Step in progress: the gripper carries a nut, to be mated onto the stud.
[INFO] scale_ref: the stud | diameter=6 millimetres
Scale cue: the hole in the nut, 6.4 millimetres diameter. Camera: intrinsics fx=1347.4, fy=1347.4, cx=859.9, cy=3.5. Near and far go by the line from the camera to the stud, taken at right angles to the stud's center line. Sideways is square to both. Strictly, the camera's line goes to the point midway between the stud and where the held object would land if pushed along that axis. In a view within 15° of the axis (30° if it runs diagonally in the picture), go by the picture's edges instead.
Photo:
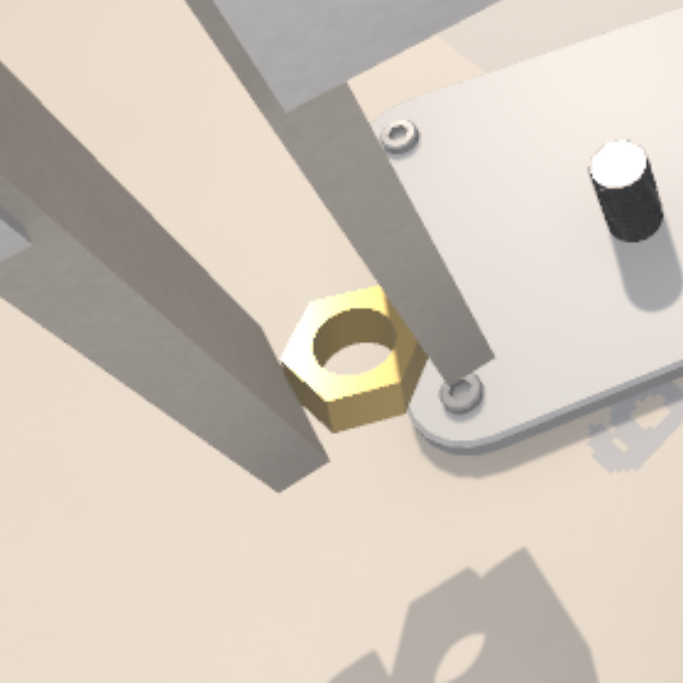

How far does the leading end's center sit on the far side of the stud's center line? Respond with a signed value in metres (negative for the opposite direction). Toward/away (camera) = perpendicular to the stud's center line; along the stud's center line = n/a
-0.0119
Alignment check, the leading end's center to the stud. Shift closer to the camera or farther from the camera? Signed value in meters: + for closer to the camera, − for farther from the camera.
-0.0119
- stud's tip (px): [618, 164]
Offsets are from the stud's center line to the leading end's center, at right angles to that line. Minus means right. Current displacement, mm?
27.7 mm
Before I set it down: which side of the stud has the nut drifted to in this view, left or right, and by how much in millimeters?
Left, 27.7 millimeters
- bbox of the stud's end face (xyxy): [589, 139, 647, 189]
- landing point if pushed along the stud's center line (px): [383, 407]
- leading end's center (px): [360, 375]
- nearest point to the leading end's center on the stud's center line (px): [606, 127]
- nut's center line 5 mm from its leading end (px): [354, 341]
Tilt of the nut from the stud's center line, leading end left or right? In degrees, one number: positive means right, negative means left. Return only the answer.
-13
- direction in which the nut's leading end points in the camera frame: [-0.15, 0.73, 0.66]
